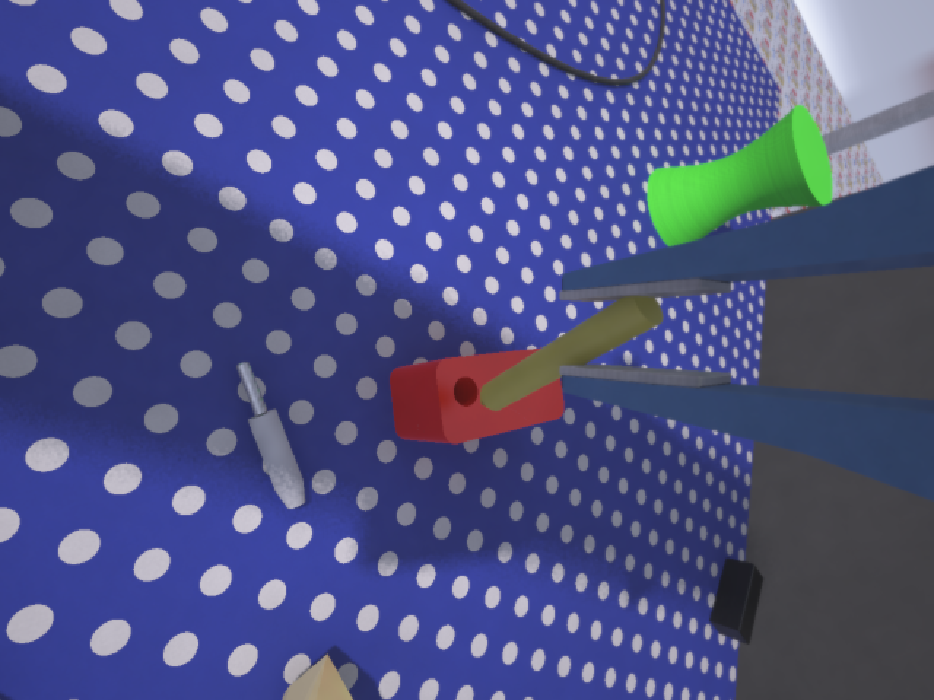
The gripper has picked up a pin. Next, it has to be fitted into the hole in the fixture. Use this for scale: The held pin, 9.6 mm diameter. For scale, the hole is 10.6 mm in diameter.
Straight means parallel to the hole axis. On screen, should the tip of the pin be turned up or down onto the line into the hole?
up

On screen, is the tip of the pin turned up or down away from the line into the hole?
down
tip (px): [482, 402]

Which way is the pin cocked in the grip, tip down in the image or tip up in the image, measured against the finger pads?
down
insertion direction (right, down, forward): [-0.59, 0.15, 0.80]
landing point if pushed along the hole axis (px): [465, 403]
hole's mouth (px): [466, 391]
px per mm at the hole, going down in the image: 2.9
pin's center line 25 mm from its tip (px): [530, 374]

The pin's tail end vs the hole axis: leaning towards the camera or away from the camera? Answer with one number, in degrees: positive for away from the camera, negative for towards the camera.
-0.8
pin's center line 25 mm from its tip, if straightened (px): [536, 400]
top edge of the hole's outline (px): [465, 376]
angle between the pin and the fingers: 26.1°
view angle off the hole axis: 36.3°

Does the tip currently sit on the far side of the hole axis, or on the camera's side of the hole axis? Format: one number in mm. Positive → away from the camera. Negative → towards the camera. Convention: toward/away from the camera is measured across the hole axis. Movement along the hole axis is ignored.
-0.6
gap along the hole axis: 9.9 mm
